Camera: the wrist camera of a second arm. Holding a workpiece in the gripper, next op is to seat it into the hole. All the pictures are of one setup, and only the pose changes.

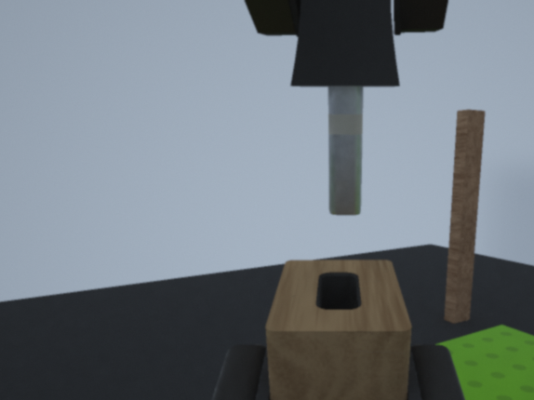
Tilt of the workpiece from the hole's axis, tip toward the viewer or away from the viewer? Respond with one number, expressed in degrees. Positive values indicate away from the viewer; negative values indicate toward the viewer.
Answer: 0.0

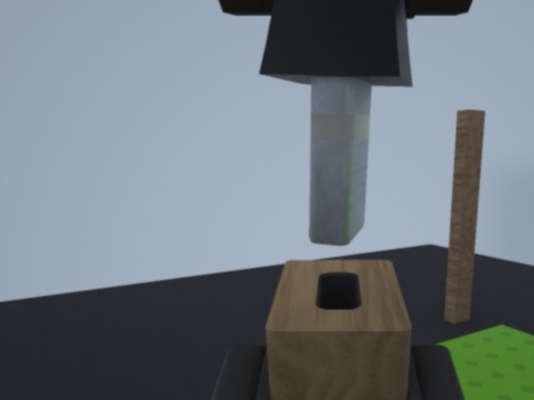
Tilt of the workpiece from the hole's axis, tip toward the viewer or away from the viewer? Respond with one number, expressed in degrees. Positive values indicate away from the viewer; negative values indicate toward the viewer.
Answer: -2.6
